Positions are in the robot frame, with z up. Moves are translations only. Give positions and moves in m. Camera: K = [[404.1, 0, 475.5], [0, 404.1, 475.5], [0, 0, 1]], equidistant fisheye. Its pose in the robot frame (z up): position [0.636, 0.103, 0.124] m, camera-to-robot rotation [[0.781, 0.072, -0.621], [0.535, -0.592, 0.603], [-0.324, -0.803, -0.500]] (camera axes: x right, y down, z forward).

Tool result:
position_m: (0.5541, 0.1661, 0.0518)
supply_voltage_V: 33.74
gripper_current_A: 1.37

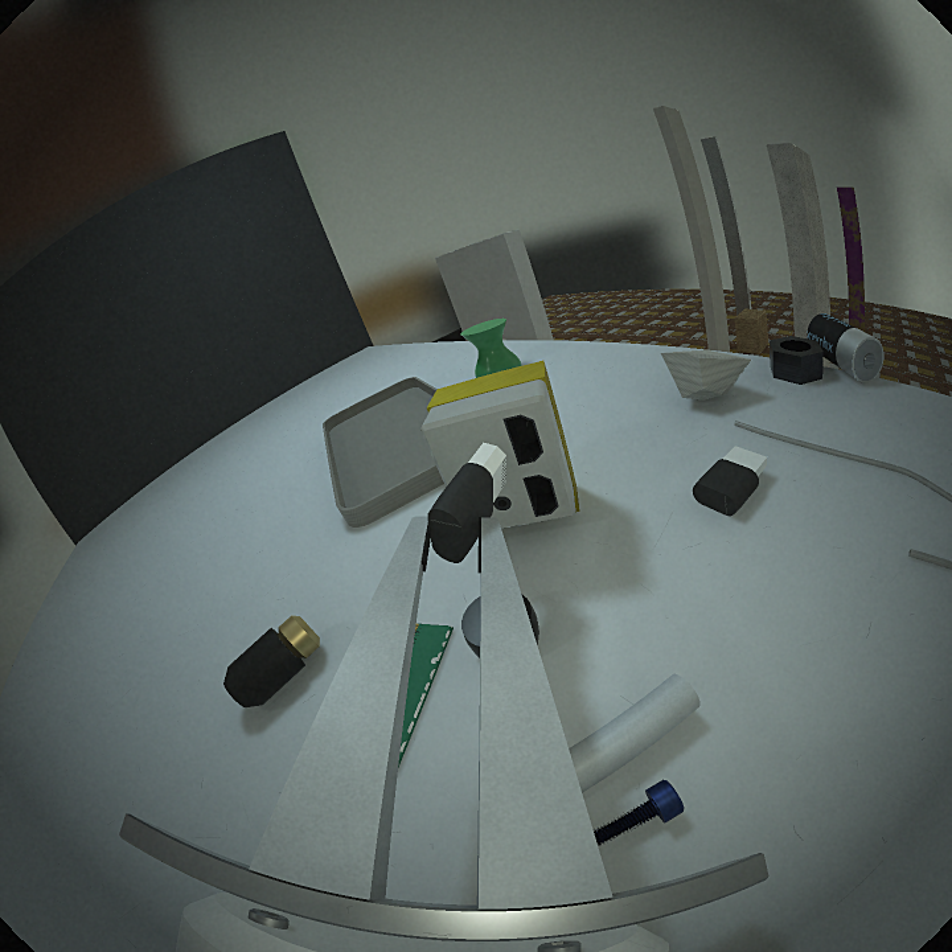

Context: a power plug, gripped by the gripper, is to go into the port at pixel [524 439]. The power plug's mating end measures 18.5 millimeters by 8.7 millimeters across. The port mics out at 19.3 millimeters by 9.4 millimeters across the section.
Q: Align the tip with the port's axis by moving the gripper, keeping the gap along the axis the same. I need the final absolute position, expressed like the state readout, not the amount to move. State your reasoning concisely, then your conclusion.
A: Now at (0.5541, 0.1661, 0.0518)
Move by (0.0099, 0.0050, 0.0012)
x: 0.5541 + 0.0099 = 0.5640
y: 0.1661 + 0.0050 = 0.1711
z: 0.0518 + 0.0012 = 0.0530
Final answer: (0.5640, 0.1711, 0.0530)
